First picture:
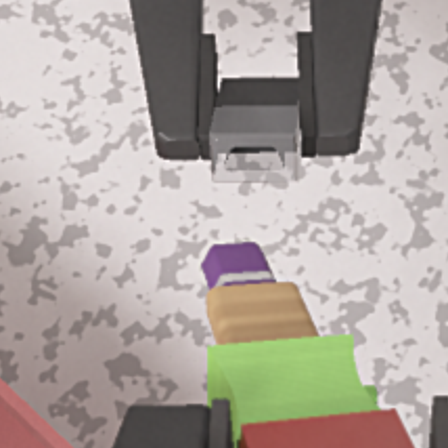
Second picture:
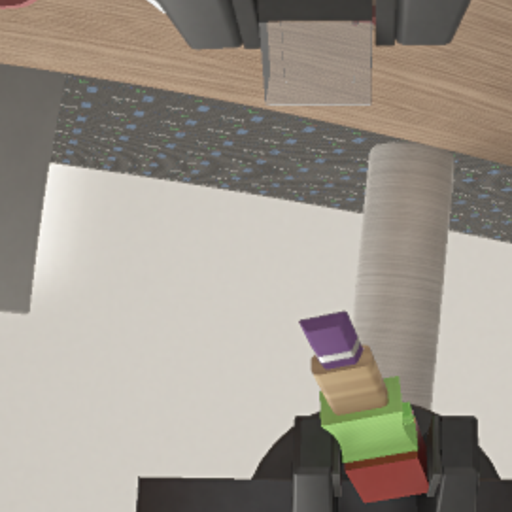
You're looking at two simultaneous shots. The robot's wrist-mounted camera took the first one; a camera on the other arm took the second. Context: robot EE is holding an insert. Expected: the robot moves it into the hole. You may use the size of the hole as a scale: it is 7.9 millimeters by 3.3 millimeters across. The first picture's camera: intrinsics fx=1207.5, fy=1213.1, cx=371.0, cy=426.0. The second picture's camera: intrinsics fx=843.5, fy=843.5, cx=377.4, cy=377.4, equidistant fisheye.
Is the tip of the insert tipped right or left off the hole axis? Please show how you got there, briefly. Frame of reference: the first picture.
Tip at x=233, y=252
30 mm back along its center line: x=298, y=419
If it were straight, that would be at x=212, y=407
The difference has a component of 87.1 px right
At about 11.66 px/mm, that's 87.1 / 11.66 = 7.5 mm
Its tail end leans asin(7.5 / 30) = 14° that way, so its tip points left
Answer: Left

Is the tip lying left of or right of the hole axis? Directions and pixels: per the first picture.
Left

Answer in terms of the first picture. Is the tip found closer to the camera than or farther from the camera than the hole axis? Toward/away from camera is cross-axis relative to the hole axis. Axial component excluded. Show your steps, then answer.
The first picture: tip at x=233, y=252, hole at x=253, y=159
The second picture: tip at x=322, y=322, hole at x=319, y=90
Let g be the gap along the axis, d the offset away from the first picture's camera, and s the offset to the right in the first picture
s ≈ -0.9 mm
In the first picture it looks 9.9 mm out along the axis: 0.37 g + 0.93 d + 0.01 s = 9.9
In the second picture it looks 31.9 mm out along the axis: 0.82 g - 0.57 d - 0.07 s = 31.9
Solving: g = 36.2 mm, d = -3.8 mm
Answer: Closer

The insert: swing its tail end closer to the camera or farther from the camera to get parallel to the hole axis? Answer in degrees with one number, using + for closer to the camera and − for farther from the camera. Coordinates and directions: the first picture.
+1
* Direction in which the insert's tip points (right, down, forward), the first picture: [-0.27, -0.59, 0.76]
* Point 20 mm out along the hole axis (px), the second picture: x=322, y=218
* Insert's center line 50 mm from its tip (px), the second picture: x=394, y=471
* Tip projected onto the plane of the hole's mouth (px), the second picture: x=315, y=110
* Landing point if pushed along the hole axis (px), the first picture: x=250, y=131

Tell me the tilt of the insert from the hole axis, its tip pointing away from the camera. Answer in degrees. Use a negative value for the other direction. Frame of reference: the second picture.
-3

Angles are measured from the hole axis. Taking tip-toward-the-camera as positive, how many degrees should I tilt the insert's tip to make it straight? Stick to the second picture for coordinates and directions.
-3 degrees

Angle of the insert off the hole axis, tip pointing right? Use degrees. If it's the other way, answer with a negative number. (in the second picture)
-14

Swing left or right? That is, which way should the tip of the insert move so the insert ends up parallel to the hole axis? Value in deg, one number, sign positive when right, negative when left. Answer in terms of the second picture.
+14
